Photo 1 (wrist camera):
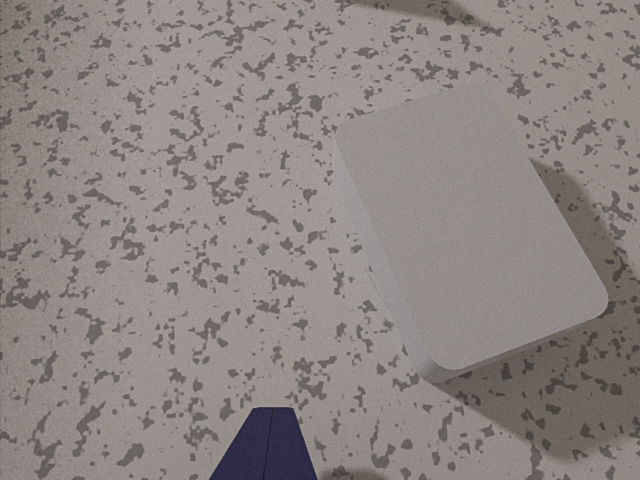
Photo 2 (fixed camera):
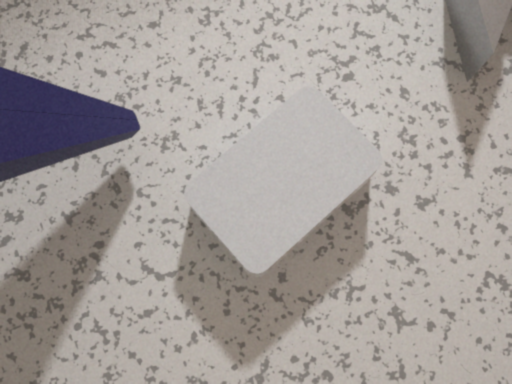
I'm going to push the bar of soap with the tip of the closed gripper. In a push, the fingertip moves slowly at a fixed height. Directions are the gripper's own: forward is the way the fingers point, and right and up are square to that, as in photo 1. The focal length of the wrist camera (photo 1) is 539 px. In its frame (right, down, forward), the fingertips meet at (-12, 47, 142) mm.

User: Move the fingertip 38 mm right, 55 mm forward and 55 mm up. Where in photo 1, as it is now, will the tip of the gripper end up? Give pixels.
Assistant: (398, 160)

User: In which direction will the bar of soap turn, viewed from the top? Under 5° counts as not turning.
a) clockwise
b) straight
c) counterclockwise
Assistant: a
